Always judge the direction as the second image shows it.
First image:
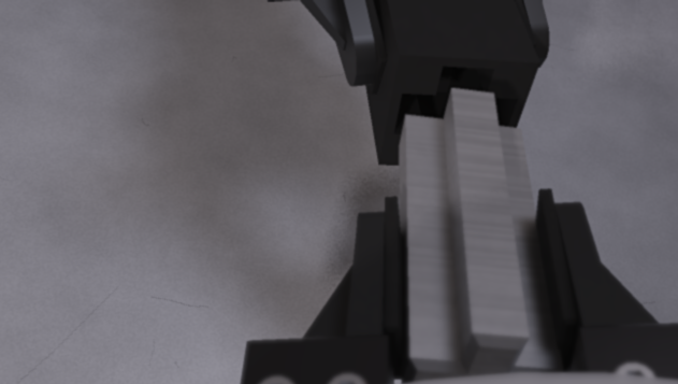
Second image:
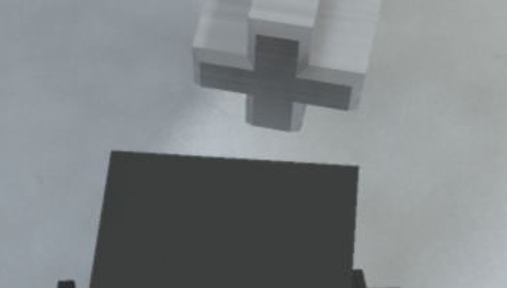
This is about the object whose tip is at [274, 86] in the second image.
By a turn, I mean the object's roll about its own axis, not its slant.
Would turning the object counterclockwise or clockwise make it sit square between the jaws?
Clockwise
